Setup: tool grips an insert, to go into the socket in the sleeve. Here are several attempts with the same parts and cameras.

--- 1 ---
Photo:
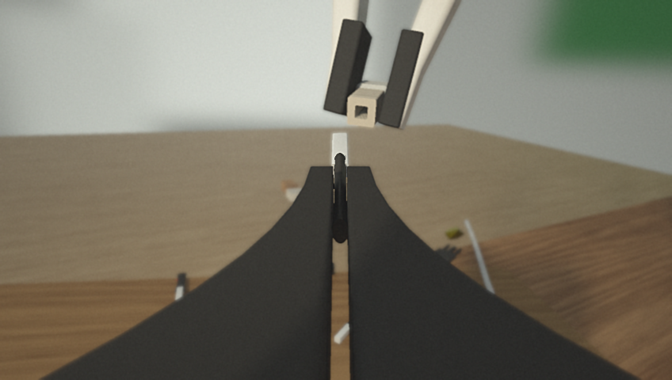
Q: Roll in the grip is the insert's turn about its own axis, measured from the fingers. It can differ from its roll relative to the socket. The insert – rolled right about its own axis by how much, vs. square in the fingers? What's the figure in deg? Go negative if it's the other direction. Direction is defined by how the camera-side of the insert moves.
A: -1
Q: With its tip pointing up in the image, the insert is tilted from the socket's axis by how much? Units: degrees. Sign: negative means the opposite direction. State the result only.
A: 10
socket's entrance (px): (361, 112)
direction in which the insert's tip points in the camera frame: [0.00, -0.64, 0.77]
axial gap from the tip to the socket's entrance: 28.1 mm

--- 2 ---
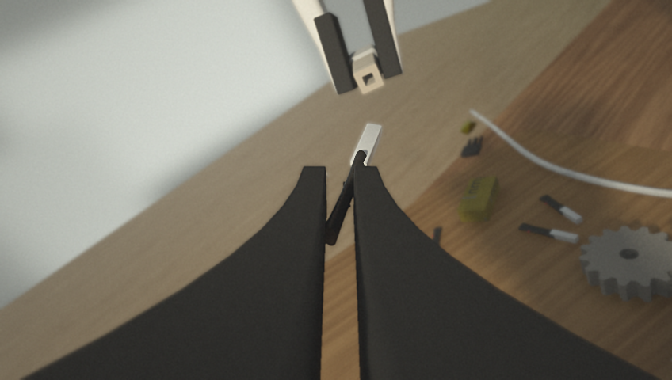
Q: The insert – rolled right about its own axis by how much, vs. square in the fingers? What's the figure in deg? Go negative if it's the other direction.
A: -2
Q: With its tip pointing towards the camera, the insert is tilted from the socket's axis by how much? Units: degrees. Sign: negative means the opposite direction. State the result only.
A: 6
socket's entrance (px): (368, 79)
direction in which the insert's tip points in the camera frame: [0.32, -0.73, 0.61]
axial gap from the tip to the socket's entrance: 64.2 mm

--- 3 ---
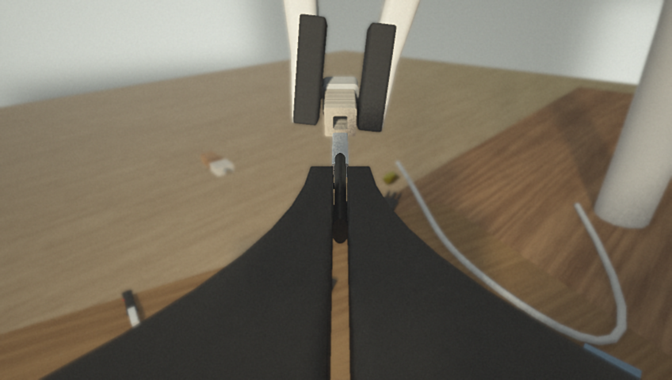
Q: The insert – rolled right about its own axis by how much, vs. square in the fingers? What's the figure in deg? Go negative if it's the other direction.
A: 0
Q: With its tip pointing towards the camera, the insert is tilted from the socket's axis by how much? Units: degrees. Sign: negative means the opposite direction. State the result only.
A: 0
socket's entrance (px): (340, 122)
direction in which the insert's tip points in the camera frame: [0.00, -0.64, 0.77]
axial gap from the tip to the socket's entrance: 11.3 mm

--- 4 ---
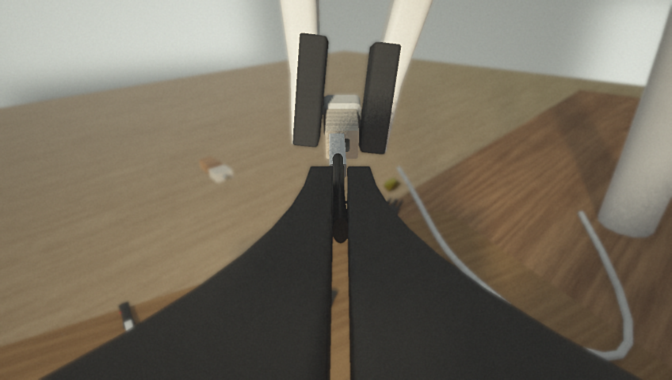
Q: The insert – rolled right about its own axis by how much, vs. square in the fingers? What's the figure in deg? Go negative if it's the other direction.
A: 0
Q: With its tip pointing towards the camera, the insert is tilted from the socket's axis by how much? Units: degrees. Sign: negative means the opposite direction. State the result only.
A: 0
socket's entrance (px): (342, 145)
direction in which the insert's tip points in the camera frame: [-0.03, -0.63, 0.77]
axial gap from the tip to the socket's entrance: 1.4 mm

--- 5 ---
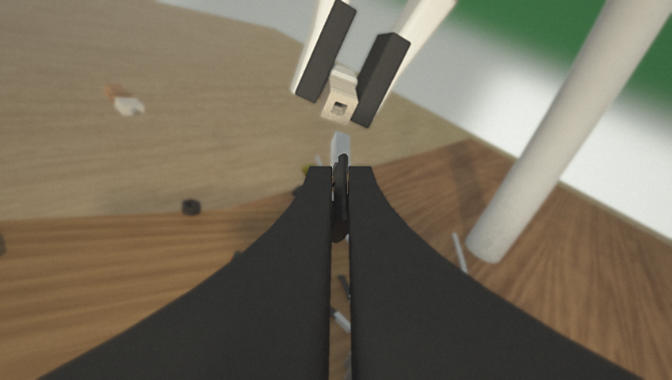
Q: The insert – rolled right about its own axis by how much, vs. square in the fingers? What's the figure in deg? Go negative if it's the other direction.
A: 21
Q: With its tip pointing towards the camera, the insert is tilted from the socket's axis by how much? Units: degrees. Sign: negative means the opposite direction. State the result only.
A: -2
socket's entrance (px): (339, 109)
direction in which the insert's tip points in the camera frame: [0.00, -0.64, 0.77]
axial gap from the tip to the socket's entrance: 23.4 mm

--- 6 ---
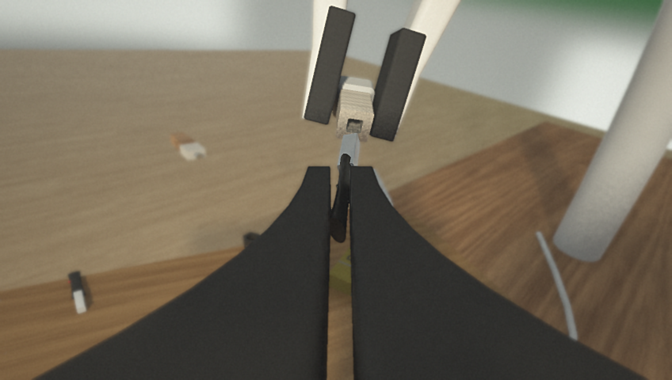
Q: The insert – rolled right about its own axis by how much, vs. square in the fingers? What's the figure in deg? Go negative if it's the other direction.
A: -14
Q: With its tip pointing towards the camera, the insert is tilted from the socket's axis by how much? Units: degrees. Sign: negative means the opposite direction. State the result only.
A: -1
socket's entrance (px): (354, 126)
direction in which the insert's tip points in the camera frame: [0.11, -0.63, 0.77]
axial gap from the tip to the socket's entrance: 5.1 mm

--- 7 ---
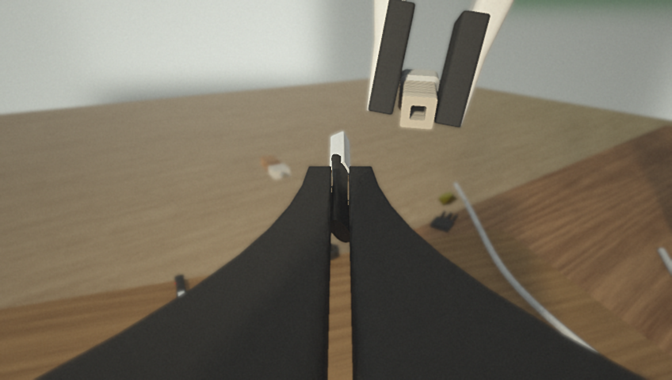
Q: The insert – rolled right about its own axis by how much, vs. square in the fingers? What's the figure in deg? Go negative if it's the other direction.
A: -26
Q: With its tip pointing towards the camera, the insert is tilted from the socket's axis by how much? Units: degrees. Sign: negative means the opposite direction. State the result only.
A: 2
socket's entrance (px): (417, 113)
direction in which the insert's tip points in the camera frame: [0.00, -0.64, 0.77]
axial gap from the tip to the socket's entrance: 12.4 mm
